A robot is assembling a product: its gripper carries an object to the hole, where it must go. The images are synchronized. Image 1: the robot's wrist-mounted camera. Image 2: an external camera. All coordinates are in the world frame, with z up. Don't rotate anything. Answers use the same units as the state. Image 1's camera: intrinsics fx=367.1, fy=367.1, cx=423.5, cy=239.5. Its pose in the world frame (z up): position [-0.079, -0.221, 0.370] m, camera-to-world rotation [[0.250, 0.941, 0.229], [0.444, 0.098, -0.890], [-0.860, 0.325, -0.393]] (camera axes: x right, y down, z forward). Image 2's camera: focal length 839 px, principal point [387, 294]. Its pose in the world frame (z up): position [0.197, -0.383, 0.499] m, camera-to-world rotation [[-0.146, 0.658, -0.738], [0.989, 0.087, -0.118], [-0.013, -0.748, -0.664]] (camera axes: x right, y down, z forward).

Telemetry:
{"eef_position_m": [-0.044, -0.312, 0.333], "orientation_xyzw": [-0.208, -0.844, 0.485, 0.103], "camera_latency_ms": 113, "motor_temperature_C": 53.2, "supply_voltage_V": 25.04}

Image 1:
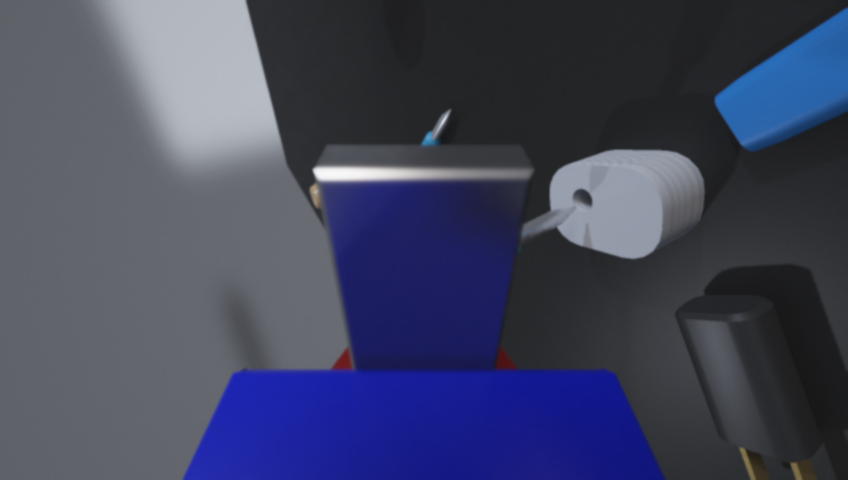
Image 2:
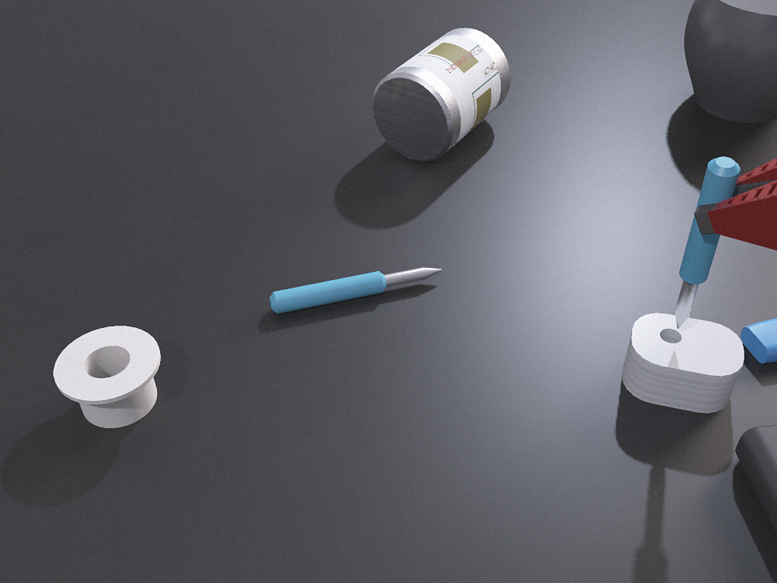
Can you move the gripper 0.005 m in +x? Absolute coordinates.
[-0.039, -0.312, 0.333]
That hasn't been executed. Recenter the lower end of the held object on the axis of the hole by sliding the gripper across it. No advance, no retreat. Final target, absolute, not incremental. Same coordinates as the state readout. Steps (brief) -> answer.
Now at [-0.044, -0.312, 0.333]
Move by [-0.001, -0.001, 0.000]
x: -0.044 - 0.001 = -0.045
y: -0.312 - 0.001 = -0.313
z: 0.333 + 0.000 = 0.333
So: [-0.045, -0.313, 0.333]
